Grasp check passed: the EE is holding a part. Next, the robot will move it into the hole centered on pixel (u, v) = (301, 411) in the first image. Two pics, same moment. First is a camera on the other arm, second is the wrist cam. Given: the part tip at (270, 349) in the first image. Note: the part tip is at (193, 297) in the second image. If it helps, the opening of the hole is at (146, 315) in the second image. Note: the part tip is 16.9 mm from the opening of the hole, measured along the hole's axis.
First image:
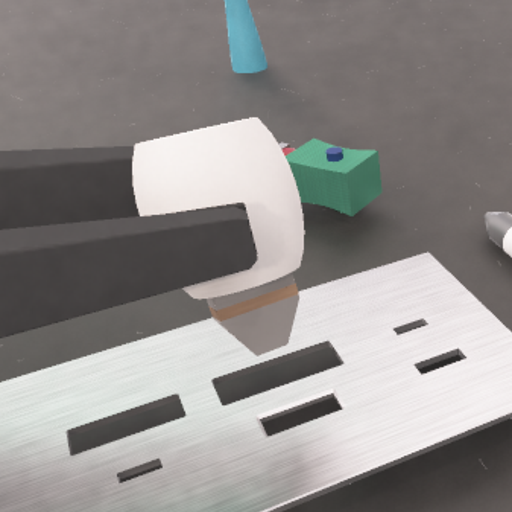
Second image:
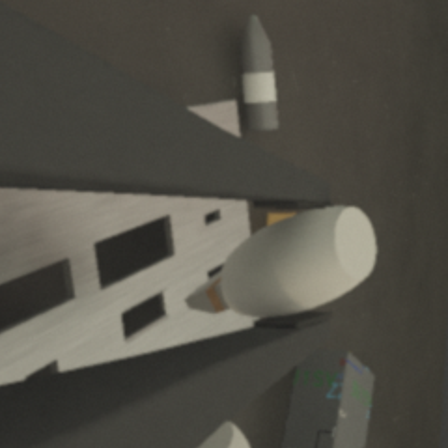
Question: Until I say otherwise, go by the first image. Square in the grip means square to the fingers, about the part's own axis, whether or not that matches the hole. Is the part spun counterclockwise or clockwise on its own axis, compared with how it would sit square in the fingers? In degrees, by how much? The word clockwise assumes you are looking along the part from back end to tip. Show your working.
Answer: Across its tip, its midline runs from (255, 355) to (285, 343)
Square in the fingers, that would run from (254, 353) to (287, 344)
So it's rolled about 21° counterclockwise
Answer: Counterclockwise, 21°
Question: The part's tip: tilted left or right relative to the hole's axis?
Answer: Right
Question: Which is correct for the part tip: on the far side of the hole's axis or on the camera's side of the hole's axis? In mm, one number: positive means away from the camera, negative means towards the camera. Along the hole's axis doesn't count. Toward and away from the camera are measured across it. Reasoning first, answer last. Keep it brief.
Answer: The first image: tip at (270, 349), hole at (301, 411)
The second image: tip at (193, 297), hole at (146, 315)
Let g be the gap along the axis, d the offset away from the first image's camera, and s the offset to the right in the first image
s ≈ -3.3 mm
In the first image it looks 16.5 mm out along the axis: 0.75 g + 0.66 d + 0.01 s = 16.5
In the second image it looks -5.1 mm across the axis (down is positive): -0.98 d - 0.19 s = -5.1
Solving: g = 16.9 mm, d = 5.8 mm
Answer: 5.8
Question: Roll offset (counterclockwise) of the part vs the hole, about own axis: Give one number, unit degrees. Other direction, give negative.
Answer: 7
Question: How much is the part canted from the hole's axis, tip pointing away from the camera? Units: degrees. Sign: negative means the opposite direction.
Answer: -18
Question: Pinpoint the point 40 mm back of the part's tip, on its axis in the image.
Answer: (213, 176)
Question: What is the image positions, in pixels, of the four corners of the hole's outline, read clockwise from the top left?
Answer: (258, 417), (332, 390), (343, 406), (267, 434)
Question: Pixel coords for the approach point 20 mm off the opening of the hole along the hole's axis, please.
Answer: (285, 350)
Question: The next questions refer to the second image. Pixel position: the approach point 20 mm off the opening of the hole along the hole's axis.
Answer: (211, 317)
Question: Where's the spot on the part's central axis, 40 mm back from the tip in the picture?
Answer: (323, 253)
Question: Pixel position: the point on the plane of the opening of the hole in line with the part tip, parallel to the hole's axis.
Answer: (138, 295)
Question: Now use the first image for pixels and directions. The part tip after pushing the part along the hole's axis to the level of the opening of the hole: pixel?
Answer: (284, 400)
